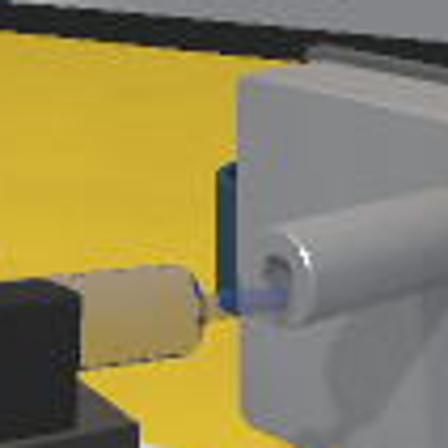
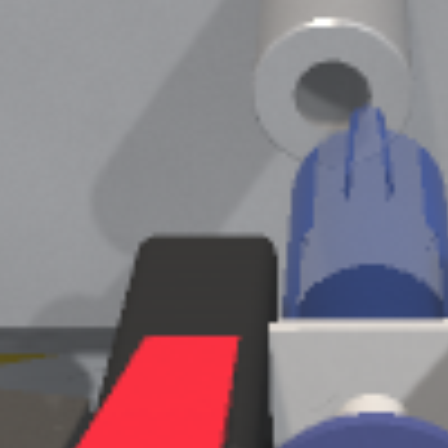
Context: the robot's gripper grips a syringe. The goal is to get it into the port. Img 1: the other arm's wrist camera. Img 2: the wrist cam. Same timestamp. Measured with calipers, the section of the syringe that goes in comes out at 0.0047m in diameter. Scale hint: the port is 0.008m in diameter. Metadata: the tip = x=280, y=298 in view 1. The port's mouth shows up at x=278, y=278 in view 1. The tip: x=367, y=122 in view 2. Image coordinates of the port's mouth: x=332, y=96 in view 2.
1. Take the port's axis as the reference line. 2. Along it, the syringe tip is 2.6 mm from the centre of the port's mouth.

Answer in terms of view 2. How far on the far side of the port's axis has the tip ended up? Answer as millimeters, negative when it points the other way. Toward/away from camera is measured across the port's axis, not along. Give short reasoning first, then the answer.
View 2: tip at x=367, y=122, port at x=332, y=96
View 1: tip at x=280, y=298, port at x=278, y=278
Let g be the gap along the axis, d the offset away from view 2's camera, and s the offset to the right in view 2
s ≈ 3.6 mm
In view 2 it looks 2.7 mm out along the axis: 0.42 g + 0.91 d - 0.02 s = 2.7
In view 1 it looks 0.4 mm out along the axis: 0.78 g + 0.23 d - 0.58 s = 0.4
Solving: g = 2.7 mm, d = 1.8 mm
Final answer: +1.8
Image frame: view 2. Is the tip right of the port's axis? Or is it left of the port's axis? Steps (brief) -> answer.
Tip at x=367, y=122, port at x=332, y=96
Gap along the axis ≈ 2.6 mm
Pushed straight in, it lands at x=367, y=112
Its miss has a component of 34.7 px right
Scale that way ≈ 9.63 px/mm
Offset = 34.7 / 9.63 = 3.6 mm
Final answer: Right
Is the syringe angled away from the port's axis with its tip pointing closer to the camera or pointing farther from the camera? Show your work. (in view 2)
If it were straight, the syringe would be seen about 26° from end-on
It's seen about 19° from end-on
Its back end leans 26 - 19 = 7° closer to the camera, so its tip points farther from the camera
Final answer: Farther
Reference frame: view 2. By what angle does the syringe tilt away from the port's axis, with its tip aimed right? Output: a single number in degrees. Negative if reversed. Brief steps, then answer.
Tip at x=367, y=122
50 mm back along its center line: x=371, y=334
If it were straight, that would be at x=373, y=396
The difference has a component of 2.6 px left
At about 12.66 px/mm, that's 2.6 / 12.66 = 0.2 mm
Its back end leans asin(0.2 / 50) = 0° that way
Final answer: 0
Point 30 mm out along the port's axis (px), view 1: x=130, y=316
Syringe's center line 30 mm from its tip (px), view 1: x=131, y=315
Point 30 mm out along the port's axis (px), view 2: x=330, y=237
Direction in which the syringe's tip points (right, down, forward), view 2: [0.03, -0.31, 0.95]
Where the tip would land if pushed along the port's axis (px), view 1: x=292, y=294
